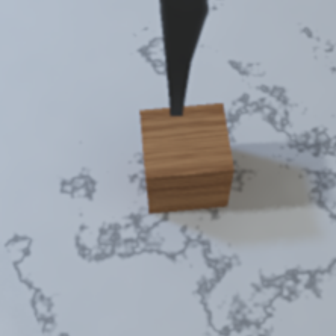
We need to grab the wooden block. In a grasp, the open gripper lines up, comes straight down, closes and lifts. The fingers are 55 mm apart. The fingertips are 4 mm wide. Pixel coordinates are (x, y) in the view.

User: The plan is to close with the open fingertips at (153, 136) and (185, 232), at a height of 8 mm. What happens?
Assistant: It's held firmly, and lifts cleanly.
